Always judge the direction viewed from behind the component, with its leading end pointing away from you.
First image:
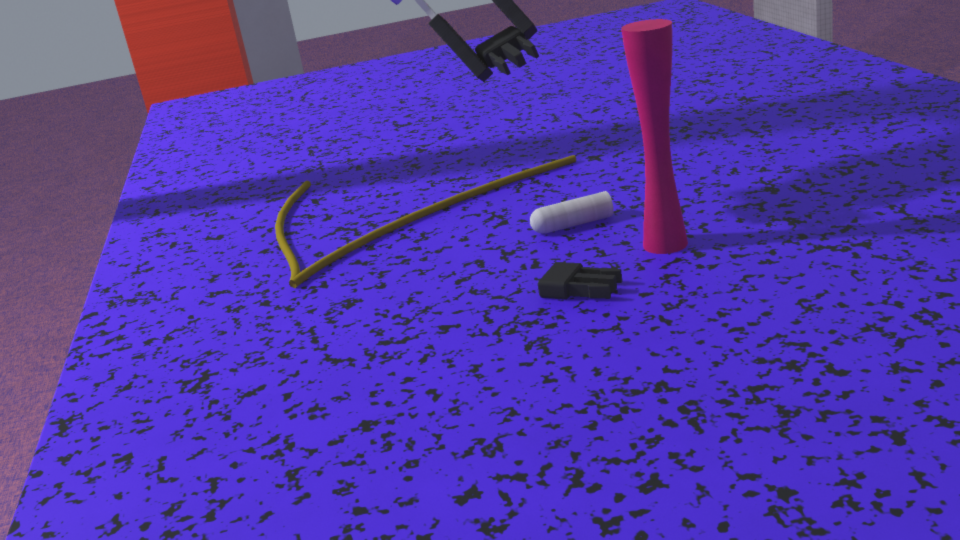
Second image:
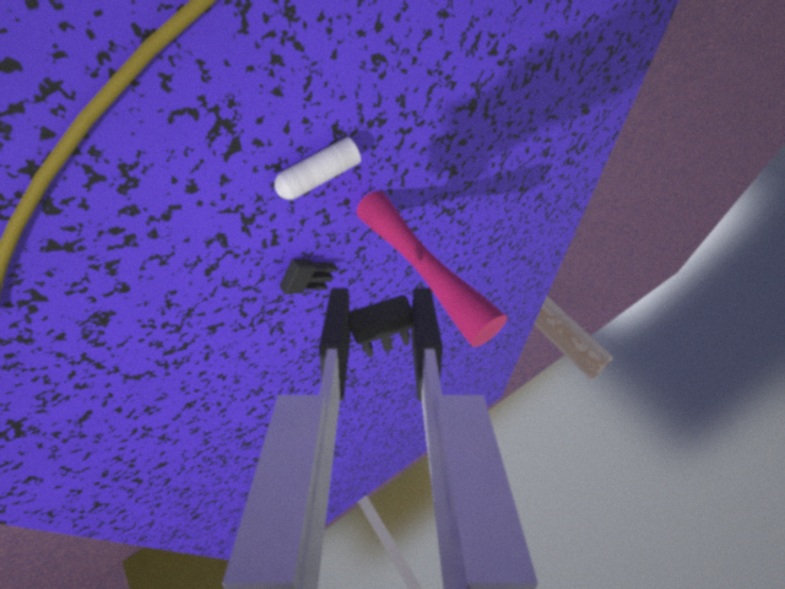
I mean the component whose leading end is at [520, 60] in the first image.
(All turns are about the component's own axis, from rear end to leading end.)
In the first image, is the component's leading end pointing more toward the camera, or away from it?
Toward
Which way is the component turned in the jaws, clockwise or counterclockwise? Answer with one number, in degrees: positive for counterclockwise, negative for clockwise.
+17
